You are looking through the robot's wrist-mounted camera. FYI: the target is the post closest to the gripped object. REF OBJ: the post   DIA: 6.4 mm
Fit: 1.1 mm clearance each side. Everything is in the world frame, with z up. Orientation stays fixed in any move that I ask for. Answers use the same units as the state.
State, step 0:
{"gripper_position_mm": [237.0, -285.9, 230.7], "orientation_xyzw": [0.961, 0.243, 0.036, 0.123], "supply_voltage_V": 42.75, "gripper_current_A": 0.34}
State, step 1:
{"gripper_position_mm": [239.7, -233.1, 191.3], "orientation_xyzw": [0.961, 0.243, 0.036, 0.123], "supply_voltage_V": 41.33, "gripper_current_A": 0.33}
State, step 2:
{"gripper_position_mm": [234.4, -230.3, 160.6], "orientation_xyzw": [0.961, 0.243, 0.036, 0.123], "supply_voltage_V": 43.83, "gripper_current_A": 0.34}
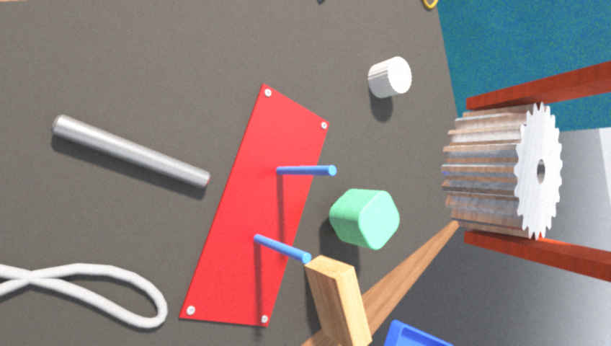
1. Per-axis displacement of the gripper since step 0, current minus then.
[-2.6, 55.6, -70.1]
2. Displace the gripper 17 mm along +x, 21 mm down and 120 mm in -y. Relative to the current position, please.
[17.0, -120.0, -21.0]
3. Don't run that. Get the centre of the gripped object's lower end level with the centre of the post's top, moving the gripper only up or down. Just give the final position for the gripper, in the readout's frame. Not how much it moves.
[234.4, -230.3, 72.7]
